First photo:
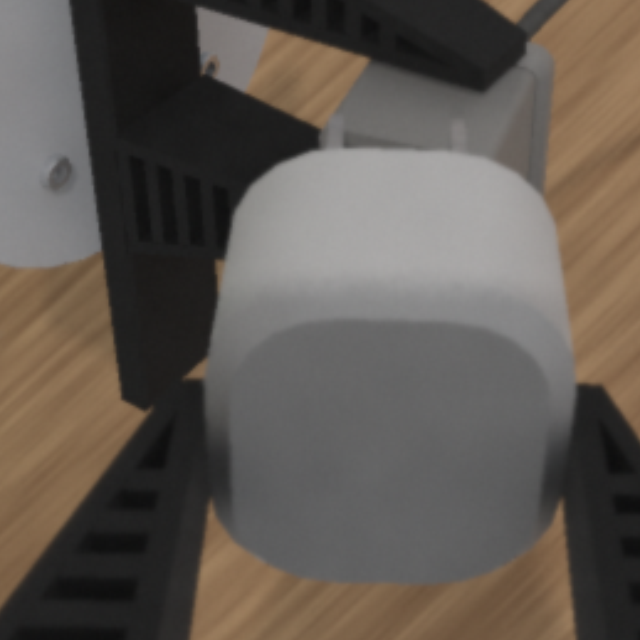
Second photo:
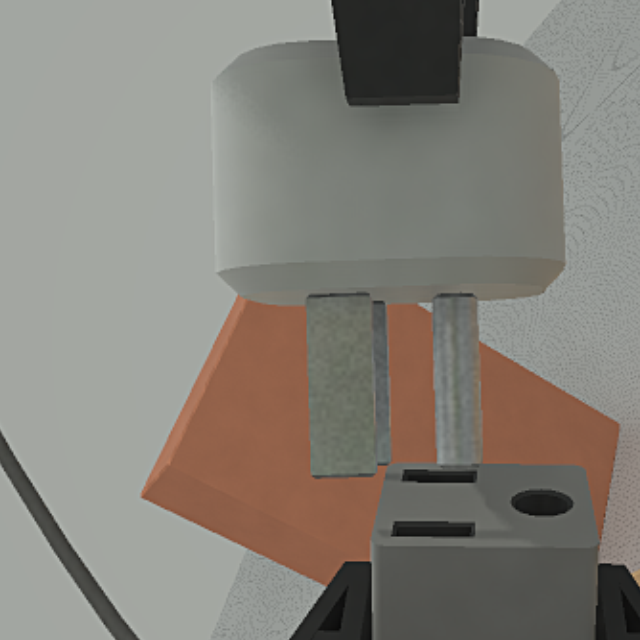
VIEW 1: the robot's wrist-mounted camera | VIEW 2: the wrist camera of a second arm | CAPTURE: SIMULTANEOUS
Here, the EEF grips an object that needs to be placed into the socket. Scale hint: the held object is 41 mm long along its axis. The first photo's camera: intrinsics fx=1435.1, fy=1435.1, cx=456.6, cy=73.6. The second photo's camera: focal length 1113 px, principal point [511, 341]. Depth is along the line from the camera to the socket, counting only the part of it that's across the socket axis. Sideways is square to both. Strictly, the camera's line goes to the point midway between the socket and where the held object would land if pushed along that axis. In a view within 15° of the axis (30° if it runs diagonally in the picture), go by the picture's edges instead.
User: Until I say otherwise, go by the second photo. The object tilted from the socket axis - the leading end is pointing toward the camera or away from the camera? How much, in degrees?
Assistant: Toward, 19°
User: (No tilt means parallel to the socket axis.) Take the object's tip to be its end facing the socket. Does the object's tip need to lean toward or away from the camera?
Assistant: It needs to lean away from the camera.
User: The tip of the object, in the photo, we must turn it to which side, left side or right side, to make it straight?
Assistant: left
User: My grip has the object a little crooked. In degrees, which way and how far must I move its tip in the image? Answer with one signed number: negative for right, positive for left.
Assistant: 2°
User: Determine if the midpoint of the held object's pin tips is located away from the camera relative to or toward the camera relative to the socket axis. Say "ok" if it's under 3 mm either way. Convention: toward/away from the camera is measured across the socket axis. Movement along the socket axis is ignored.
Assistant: ok
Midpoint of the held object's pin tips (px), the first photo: [394, 180]
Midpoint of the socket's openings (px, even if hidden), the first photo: [402, 222]
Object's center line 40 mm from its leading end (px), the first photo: [388, 450]
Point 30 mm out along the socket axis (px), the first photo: [300, 407]
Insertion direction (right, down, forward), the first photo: [0.30, -0.51, 0.81]
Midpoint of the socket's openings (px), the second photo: [485, 501]
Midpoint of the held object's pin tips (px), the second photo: [403, 469]
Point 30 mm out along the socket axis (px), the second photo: [490, 218]
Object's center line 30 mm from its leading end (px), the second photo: [394, 181]
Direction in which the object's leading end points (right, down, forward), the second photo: [0.03, 1.00, -0.03]
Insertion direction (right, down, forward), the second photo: [-0.02, 0.96, 0.30]
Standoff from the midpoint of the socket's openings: 3 mm
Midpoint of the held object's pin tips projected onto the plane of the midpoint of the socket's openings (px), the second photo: [403, 500]
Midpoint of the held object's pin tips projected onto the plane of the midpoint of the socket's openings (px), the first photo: [404, 162]
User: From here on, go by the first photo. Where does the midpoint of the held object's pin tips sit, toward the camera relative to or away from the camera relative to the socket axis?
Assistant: Toward
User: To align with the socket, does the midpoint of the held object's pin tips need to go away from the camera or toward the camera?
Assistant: Away
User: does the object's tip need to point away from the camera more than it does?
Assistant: no
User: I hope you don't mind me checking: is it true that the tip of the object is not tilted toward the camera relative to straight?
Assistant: Yes
